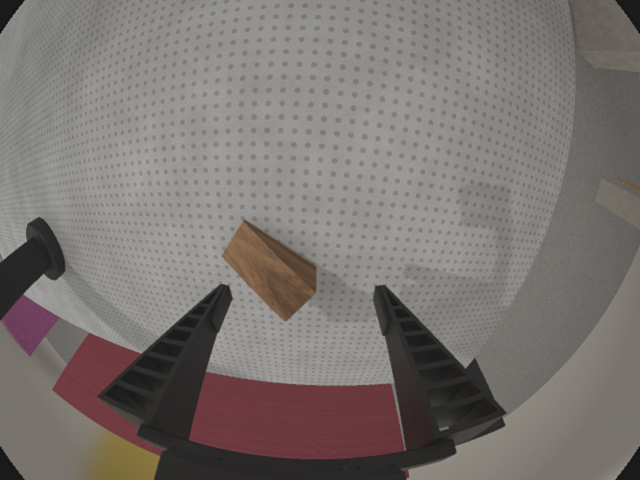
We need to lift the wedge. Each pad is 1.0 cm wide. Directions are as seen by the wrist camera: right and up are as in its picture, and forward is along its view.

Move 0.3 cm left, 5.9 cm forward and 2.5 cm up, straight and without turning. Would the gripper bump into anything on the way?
Yes.

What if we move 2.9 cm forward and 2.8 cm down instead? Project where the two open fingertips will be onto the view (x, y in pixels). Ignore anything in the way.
(248, 320) and (362, 321)

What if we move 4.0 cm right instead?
(301, 293) and (438, 288)
